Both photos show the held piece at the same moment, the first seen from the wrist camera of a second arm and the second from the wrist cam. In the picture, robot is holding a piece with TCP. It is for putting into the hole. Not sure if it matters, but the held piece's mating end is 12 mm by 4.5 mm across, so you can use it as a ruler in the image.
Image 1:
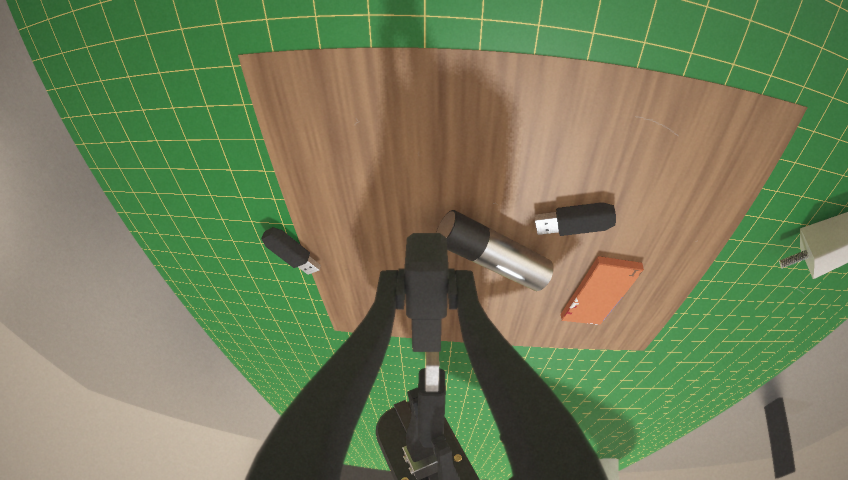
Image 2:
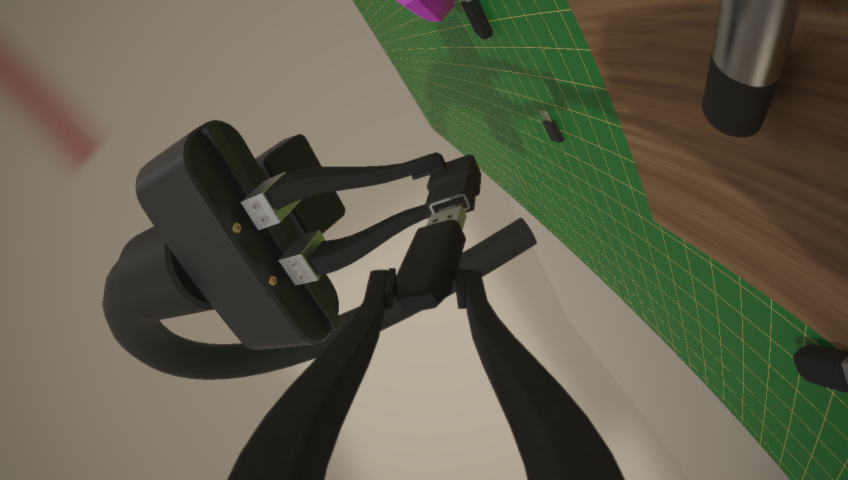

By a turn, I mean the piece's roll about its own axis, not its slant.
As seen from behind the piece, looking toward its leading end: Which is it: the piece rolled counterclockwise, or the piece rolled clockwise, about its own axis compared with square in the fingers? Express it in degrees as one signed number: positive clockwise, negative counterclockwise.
-26
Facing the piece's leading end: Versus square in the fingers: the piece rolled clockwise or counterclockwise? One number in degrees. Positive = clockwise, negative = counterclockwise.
26
